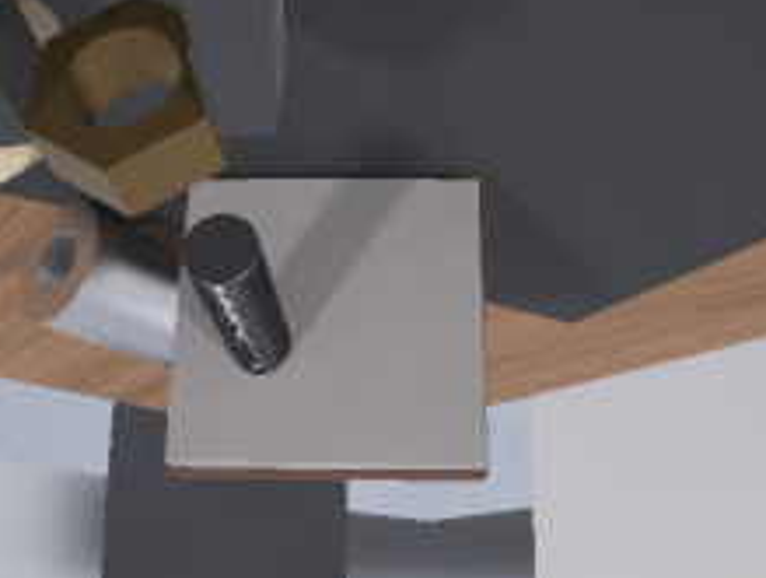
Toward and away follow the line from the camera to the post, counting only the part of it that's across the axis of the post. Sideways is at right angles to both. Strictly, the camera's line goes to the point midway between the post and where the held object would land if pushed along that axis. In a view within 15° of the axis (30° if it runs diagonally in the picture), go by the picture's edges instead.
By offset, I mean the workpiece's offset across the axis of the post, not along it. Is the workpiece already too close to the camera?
No
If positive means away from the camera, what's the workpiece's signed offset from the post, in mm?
+1.9 mm
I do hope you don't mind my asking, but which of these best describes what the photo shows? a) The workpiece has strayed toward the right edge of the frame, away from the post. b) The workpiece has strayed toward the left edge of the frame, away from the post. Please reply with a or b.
b
